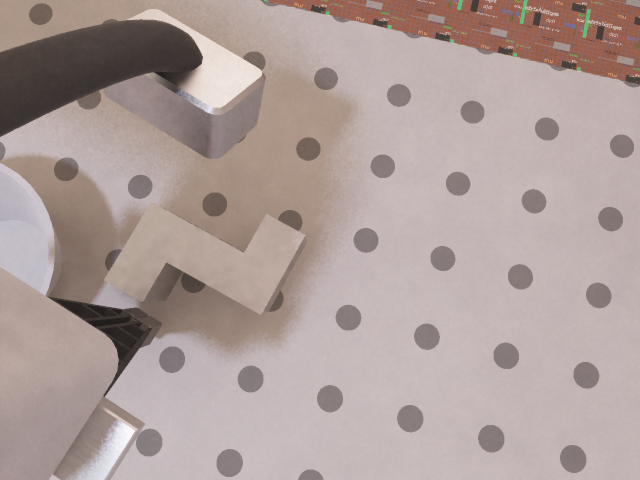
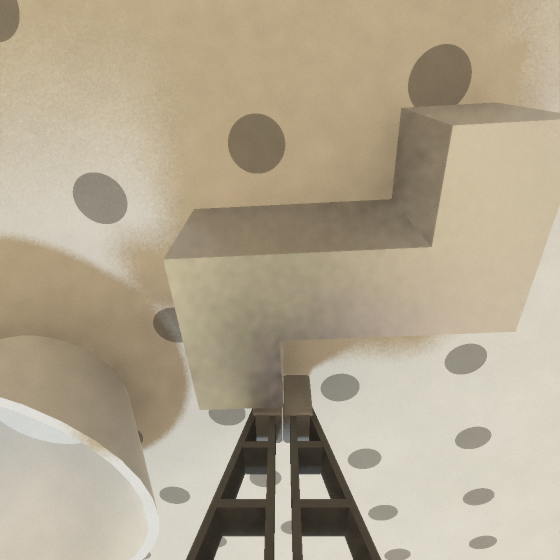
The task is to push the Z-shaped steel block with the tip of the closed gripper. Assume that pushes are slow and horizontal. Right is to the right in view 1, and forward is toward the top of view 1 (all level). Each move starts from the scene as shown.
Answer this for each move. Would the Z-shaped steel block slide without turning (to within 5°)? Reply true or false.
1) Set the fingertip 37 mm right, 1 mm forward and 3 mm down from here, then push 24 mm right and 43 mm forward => false
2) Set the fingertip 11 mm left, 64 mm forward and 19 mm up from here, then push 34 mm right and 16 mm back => true
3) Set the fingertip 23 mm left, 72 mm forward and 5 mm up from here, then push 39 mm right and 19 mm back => true
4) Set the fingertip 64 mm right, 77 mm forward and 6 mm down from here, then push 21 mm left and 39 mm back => true
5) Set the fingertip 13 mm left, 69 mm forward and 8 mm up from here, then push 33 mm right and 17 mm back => true
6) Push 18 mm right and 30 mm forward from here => false
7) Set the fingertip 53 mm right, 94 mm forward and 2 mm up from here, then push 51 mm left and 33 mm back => false
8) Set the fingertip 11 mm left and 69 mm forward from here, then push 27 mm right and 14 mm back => true
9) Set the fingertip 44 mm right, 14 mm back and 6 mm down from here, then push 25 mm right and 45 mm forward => false
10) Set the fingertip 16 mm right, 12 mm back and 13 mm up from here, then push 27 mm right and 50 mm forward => true
